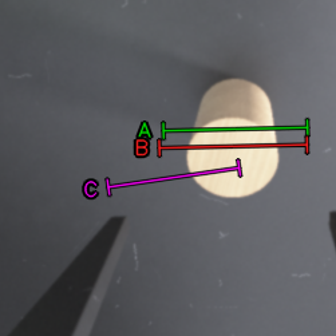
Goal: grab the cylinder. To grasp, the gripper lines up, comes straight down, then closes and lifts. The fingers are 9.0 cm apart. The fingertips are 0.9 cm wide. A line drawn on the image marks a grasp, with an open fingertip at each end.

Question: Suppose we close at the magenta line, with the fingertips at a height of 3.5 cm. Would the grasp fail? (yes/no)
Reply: yes
